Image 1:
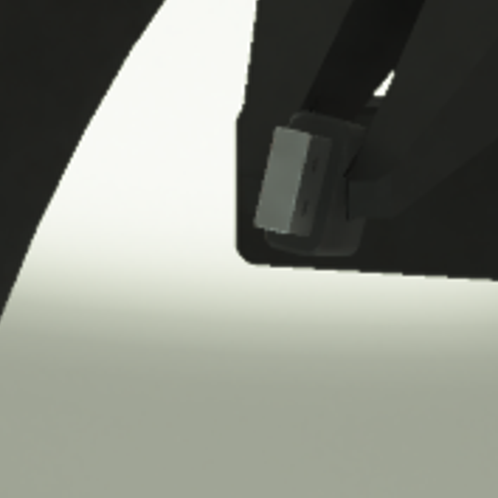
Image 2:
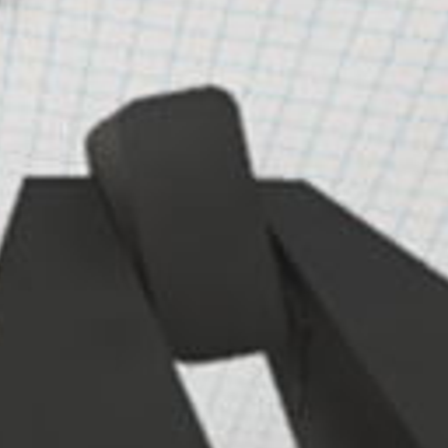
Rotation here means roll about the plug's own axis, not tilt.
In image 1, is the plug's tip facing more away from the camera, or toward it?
Toward

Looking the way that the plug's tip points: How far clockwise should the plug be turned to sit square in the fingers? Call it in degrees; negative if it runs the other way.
11
